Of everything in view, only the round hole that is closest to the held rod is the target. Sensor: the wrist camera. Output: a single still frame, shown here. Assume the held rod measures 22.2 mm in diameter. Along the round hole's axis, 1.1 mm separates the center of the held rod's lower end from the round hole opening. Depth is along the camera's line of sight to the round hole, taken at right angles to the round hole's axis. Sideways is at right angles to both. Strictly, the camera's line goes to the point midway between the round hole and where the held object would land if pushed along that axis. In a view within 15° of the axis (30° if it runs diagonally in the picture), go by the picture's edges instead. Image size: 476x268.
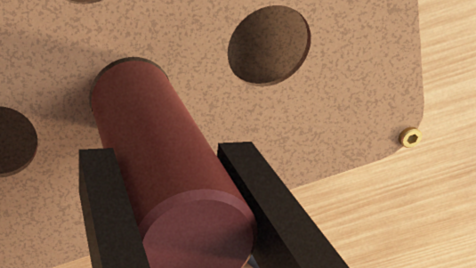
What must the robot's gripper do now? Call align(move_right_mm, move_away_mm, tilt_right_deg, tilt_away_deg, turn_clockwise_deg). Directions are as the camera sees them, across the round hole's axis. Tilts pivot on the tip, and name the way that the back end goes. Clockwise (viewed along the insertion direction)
align(0.0, 0.1, 0, 0, 0)
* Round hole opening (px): (130, 96)
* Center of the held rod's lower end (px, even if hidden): (130, 97)
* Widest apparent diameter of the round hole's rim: 83 px
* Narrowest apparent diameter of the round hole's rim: 74 px
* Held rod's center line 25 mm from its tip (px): (149, 139)
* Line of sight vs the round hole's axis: 25°
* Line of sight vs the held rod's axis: 25°
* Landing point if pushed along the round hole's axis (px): (130, 96)
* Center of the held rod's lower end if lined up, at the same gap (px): (130, 97)
